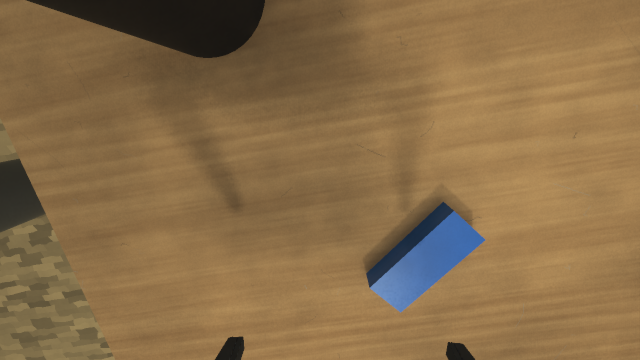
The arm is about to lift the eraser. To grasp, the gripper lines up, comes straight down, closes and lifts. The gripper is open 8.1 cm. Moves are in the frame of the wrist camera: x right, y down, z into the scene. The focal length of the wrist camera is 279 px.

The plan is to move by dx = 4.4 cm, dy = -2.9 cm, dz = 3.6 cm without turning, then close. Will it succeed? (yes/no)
yes

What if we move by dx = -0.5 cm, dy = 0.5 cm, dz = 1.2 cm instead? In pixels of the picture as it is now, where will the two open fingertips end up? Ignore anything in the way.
(239, 338) and (421, 343)

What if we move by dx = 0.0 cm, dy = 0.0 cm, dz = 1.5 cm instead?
(253, 323) and (431, 327)

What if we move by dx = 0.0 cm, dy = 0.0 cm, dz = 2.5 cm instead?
(258, 312) and (423, 316)

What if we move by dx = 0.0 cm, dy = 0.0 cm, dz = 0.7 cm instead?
(248, 332) and (438, 337)

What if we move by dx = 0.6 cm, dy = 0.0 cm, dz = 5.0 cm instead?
(277, 292) and (417, 296)
